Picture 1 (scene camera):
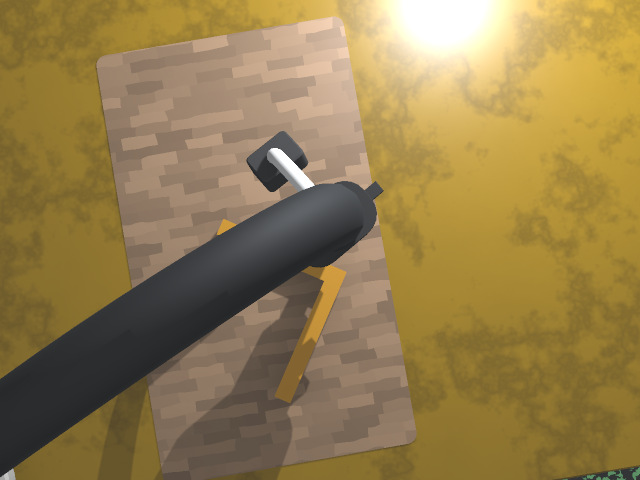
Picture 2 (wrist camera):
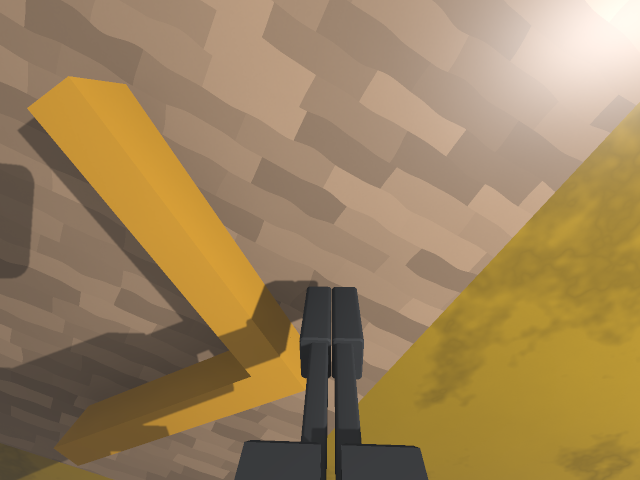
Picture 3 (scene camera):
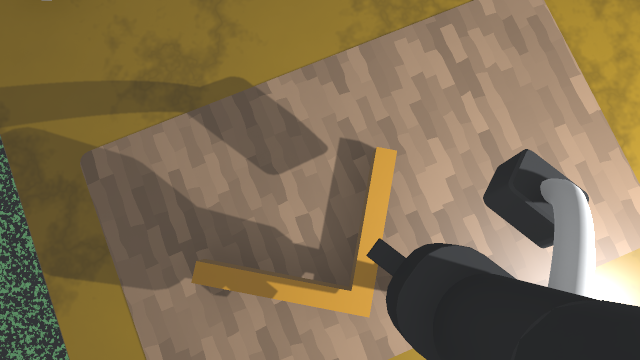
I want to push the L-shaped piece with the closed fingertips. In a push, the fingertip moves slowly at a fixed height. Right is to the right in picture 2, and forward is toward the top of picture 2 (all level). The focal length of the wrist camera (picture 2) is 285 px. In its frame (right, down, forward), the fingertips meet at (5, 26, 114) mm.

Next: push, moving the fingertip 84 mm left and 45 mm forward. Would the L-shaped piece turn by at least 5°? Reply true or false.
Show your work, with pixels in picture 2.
The push goes from (331, 304) to (91, 193).
In picture 2, it goes mostly left.
The center of mass is at (185, 340). Projected to the push's height, it's at (181, 346).
The push's line passes above the center of mass.
Pushing left, above the center of mass, turns it counterclockwise.
Answer: true

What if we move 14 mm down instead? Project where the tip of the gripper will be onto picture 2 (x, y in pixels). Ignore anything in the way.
(331, 284)
